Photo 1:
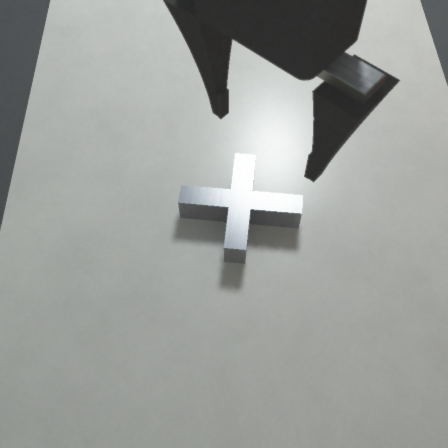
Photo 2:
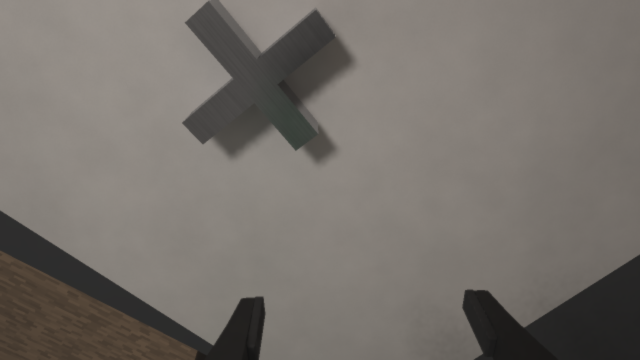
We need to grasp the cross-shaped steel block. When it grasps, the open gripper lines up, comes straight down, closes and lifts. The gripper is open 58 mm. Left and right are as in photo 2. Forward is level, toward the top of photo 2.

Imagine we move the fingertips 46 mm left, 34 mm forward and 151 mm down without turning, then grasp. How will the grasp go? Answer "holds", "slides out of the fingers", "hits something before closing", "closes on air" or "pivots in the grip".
holds
